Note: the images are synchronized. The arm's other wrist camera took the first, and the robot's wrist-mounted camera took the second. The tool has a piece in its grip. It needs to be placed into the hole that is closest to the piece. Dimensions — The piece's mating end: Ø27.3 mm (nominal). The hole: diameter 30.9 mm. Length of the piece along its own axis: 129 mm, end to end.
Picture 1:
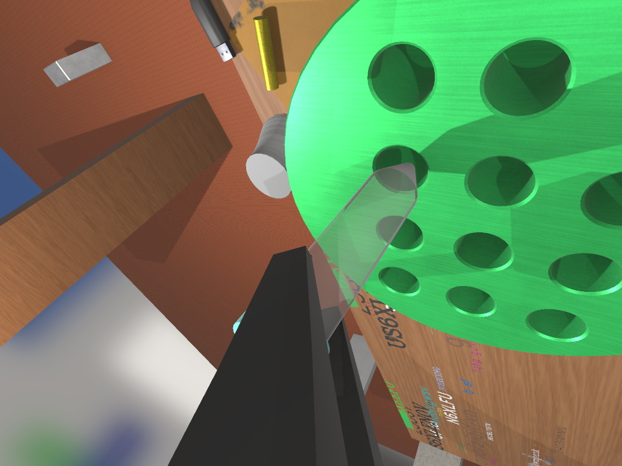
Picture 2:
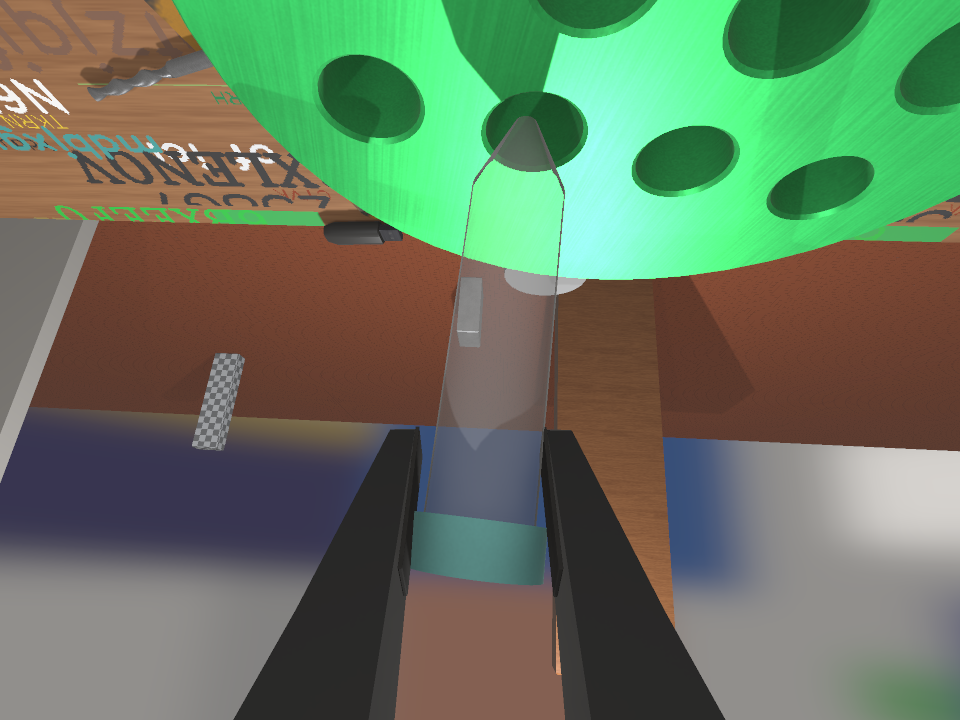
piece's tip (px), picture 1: (408,167)
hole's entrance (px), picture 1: (400,170)
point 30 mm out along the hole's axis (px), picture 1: (382,202)
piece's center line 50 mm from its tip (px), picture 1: (370,219)
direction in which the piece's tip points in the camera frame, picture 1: [0.53, -0.61, 0.59]
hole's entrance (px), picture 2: (533,135)
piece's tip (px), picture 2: (526,124)
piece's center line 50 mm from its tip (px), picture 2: (509,270)
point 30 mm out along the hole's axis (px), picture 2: (531,214)
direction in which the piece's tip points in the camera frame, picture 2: [0.12, -0.95, 0.30]
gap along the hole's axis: 2 mm
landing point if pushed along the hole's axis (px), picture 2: (526,119)
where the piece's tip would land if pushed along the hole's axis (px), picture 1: (409,166)
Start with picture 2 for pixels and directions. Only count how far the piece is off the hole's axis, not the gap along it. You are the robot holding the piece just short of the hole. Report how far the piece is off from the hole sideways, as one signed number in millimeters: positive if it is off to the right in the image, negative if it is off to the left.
-3 mm
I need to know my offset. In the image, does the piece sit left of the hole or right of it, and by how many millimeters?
Left of it, 3 mm
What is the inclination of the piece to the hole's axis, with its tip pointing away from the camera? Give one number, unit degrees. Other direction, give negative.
-3
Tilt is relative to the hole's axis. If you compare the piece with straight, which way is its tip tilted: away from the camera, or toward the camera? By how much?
Toward the camera, 3 degrees
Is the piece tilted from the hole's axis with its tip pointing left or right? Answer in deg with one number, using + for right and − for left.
4
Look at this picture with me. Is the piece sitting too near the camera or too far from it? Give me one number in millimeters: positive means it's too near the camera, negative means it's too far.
+6 mm
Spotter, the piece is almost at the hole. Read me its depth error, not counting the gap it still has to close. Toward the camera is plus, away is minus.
+6 mm
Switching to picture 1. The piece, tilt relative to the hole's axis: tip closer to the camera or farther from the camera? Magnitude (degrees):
farther, 1°
